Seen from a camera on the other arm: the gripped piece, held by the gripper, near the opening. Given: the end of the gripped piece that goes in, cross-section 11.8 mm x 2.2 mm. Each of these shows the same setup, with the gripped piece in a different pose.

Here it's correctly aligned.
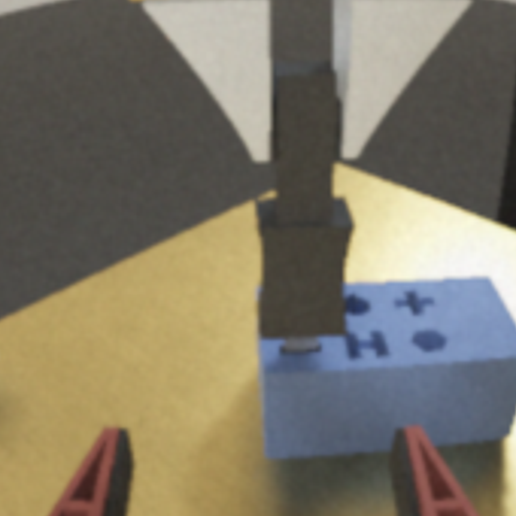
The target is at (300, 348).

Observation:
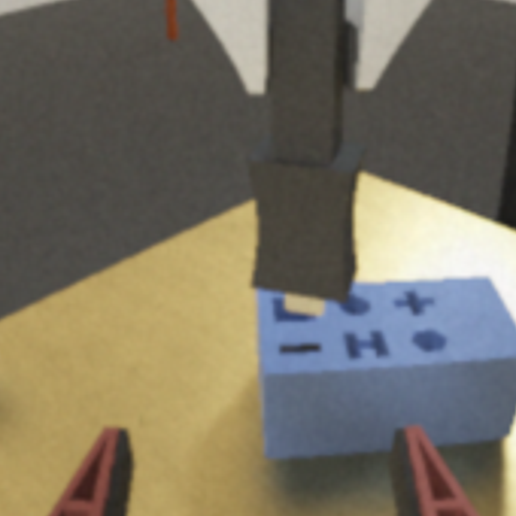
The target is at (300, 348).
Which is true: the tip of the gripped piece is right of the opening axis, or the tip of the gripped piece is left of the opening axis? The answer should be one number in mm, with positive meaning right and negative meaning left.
1.1
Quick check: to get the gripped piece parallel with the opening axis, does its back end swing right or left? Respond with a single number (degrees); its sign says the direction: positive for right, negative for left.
0
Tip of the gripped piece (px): (304, 310)

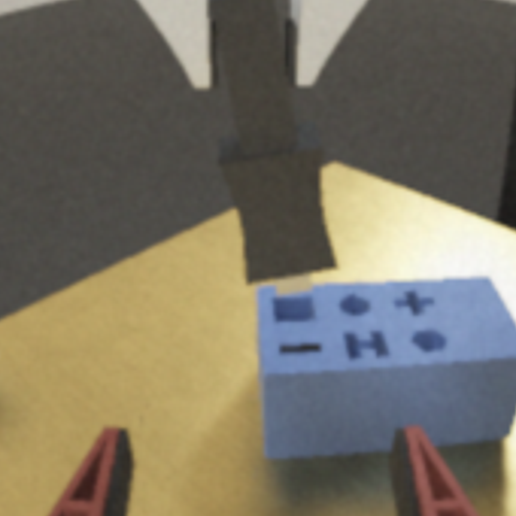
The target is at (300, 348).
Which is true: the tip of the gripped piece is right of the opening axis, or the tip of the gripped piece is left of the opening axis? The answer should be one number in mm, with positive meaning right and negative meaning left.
-2.3
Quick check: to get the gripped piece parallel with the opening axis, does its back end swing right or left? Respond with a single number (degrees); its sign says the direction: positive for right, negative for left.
9
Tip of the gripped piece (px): (294, 290)

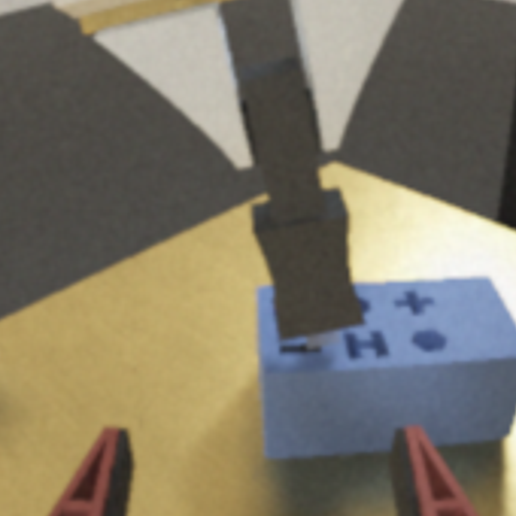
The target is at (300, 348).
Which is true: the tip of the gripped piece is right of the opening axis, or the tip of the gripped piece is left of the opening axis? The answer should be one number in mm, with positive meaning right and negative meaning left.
8.1
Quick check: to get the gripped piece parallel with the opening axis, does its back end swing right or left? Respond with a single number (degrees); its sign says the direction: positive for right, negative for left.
10
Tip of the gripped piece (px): (323, 343)

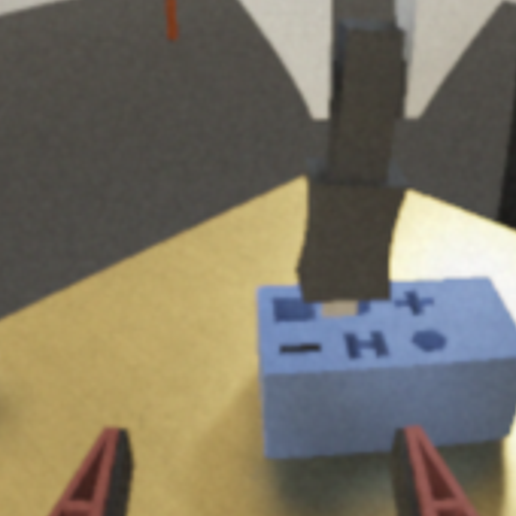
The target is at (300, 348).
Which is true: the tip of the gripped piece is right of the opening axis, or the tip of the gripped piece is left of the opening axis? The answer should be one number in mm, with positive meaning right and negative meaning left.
12.5
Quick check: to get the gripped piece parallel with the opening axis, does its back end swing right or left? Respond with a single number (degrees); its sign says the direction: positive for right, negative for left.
-4
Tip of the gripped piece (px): (338, 314)

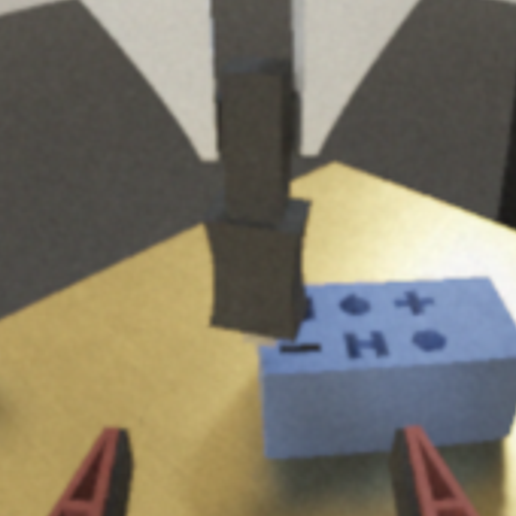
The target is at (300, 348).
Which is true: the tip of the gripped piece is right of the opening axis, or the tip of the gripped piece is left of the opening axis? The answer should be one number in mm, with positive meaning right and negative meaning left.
-14.1
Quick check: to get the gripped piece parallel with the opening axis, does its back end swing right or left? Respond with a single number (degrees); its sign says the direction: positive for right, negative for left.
-1
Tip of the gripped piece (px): (259, 343)
